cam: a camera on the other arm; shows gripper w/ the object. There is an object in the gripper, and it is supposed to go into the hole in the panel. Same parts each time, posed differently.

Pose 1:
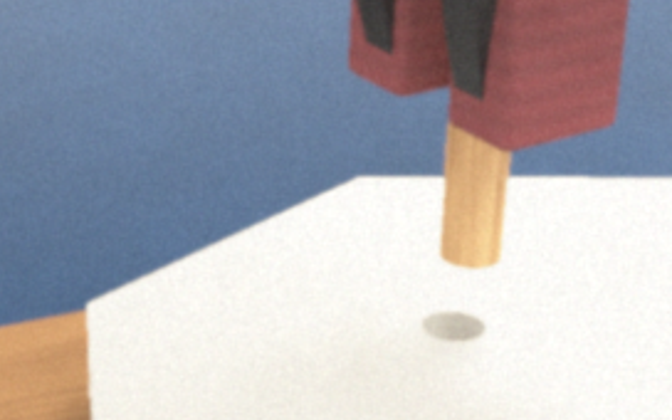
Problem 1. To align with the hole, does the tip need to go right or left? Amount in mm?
left, 1.1 mm

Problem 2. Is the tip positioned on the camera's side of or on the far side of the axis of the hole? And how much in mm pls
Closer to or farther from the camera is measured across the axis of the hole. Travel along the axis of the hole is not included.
far side, 1.1 mm

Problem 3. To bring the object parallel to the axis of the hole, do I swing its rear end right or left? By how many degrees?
0 deg

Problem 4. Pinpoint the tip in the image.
[470, 255]

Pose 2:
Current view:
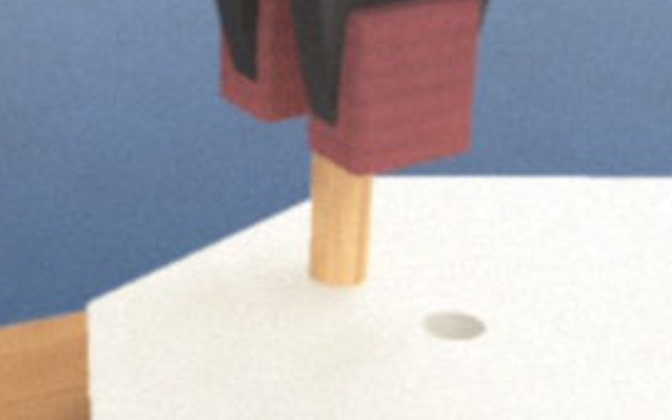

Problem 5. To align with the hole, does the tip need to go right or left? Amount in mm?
right, 12.8 mm

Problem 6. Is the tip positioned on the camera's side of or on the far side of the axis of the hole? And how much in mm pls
far side, 10.0 mm

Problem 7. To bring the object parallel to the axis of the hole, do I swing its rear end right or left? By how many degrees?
left, 1 deg

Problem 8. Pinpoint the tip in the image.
[337, 274]

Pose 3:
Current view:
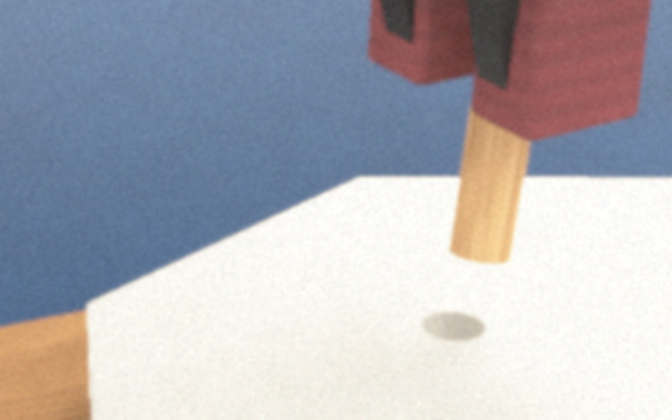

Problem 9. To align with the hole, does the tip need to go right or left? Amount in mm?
left, 2.1 mm

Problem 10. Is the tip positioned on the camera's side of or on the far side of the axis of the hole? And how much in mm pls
camera's side, 0.5 mm

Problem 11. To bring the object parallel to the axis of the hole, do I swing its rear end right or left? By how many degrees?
left, 4 deg

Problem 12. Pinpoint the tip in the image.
[479, 254]

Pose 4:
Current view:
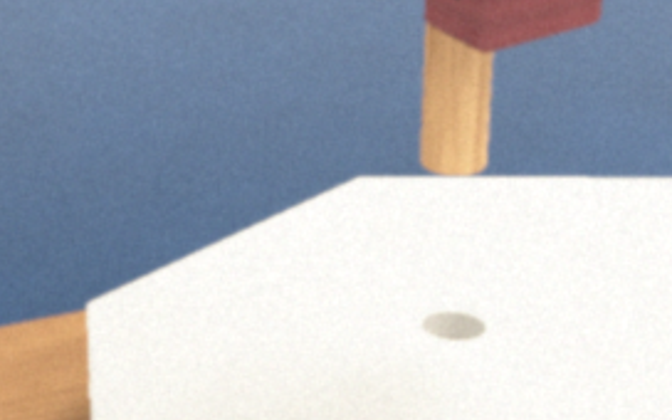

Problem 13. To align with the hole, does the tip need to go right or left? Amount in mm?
right, 1.3 mm

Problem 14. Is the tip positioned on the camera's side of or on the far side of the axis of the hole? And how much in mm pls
camera's side, 2.0 mm

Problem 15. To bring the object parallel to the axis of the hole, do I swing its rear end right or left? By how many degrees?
right, 1 deg

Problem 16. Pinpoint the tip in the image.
[453, 161]

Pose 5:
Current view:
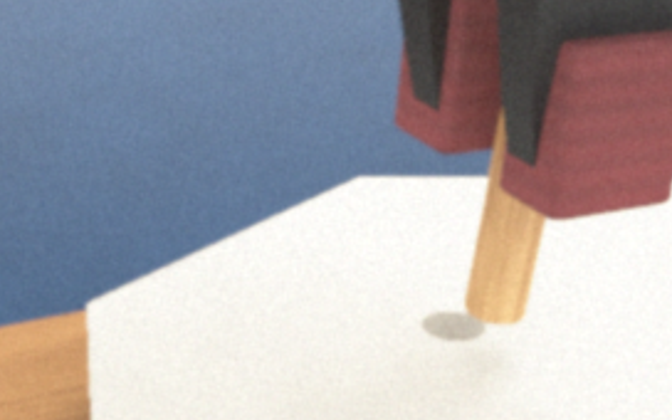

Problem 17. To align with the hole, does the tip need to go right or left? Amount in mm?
left, 4.1 mm

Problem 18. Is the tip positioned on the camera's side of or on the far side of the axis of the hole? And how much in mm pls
camera's side, 4.3 mm

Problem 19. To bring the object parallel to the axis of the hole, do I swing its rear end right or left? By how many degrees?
left, 6 deg

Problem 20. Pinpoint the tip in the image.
[494, 307]
